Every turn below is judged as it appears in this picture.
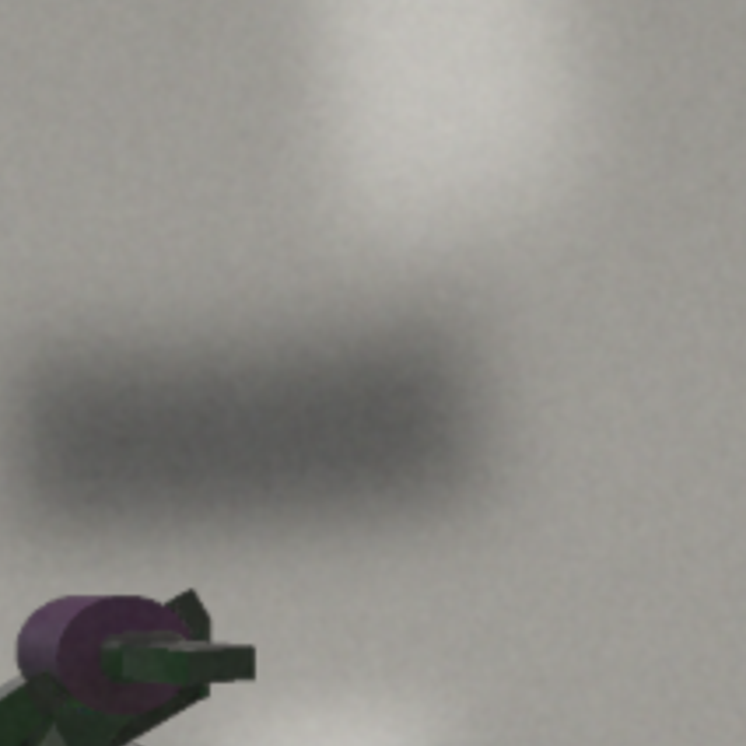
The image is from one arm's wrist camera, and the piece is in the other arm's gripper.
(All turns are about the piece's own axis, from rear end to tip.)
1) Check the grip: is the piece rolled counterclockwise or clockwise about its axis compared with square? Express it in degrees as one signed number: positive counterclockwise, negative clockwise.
-25.0
